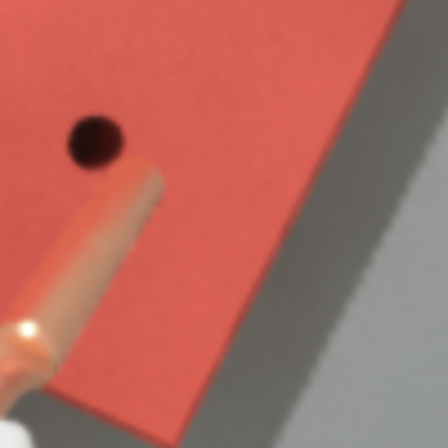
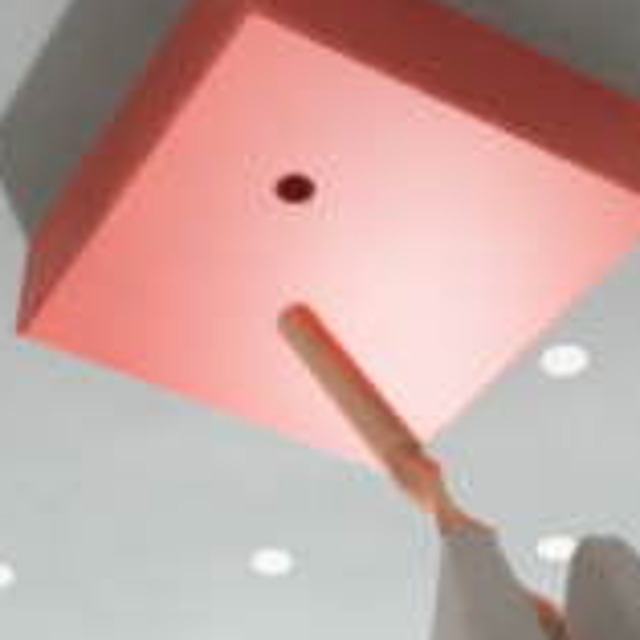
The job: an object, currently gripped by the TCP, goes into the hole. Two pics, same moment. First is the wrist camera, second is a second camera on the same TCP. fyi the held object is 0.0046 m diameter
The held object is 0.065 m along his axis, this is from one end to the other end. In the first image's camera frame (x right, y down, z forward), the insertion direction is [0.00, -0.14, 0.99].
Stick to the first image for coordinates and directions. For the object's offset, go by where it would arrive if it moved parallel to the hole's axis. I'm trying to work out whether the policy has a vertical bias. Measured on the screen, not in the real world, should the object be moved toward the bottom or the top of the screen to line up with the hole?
Top

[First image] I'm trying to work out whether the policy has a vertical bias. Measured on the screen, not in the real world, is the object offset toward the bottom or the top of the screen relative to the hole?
Bottom

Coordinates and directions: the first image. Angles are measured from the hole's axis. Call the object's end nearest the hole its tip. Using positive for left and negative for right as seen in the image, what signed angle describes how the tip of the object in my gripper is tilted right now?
-21°

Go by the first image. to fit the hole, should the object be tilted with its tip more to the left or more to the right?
left

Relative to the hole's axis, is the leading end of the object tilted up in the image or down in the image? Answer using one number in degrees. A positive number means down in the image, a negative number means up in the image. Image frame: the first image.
-17

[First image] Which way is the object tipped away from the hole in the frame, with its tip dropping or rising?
rising
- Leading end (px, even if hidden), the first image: (135, 183)
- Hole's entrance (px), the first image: (96, 144)
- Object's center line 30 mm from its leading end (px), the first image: (16, 365)
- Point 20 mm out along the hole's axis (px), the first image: (128, 160)
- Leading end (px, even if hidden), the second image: (293, 318)
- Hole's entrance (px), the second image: (295, 189)
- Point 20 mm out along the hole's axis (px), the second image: (294, 309)
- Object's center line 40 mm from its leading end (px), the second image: (453, 519)
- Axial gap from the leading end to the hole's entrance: 2.28 cm
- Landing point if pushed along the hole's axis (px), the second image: (294, 180)
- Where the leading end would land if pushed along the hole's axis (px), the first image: (98, 162)
